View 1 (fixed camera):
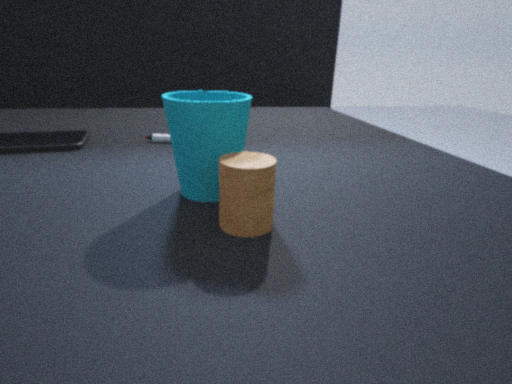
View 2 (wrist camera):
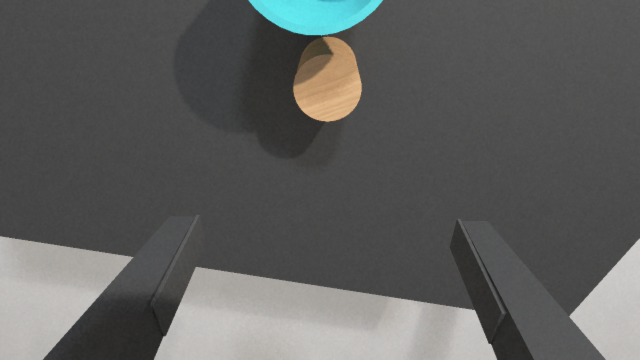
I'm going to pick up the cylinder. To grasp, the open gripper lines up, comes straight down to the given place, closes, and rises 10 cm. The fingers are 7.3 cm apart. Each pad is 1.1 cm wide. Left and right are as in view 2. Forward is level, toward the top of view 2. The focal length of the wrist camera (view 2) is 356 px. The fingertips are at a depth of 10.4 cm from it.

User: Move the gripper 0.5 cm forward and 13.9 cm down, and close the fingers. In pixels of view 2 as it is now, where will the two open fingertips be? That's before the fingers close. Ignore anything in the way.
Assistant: [269, 76] and [388, 77]

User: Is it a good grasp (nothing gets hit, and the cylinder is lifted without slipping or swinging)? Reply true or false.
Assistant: true

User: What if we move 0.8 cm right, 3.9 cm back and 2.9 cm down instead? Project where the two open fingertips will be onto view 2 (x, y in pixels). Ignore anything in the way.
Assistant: [260, 257] and [434, 260]

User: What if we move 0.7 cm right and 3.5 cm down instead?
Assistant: [250, 169] and [445, 171]

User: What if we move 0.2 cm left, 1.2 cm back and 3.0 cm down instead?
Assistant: [226, 202] and [417, 205]

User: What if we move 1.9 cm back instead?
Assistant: [213, 275] and [440, 279]

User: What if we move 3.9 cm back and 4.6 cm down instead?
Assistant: [248, 230] and [406, 233]

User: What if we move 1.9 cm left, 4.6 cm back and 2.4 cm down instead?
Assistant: [194, 274] and [367, 277]

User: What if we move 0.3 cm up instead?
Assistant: [199, 237] and [456, 241]
